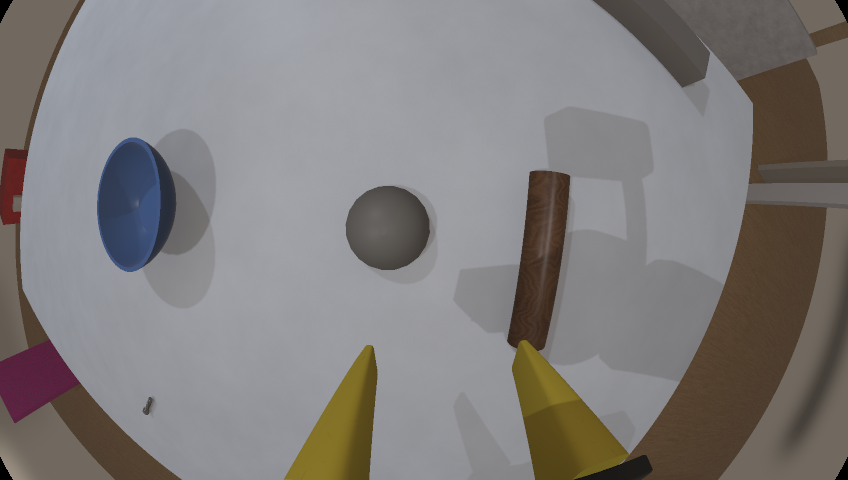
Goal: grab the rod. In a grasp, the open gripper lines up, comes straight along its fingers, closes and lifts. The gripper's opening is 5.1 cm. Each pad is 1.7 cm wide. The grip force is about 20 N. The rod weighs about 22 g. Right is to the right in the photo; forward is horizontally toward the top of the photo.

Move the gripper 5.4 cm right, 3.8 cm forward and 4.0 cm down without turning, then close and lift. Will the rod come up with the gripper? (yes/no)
no

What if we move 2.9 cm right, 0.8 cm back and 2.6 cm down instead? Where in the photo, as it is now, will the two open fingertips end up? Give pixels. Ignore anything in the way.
[450, 347] and [554, 339]
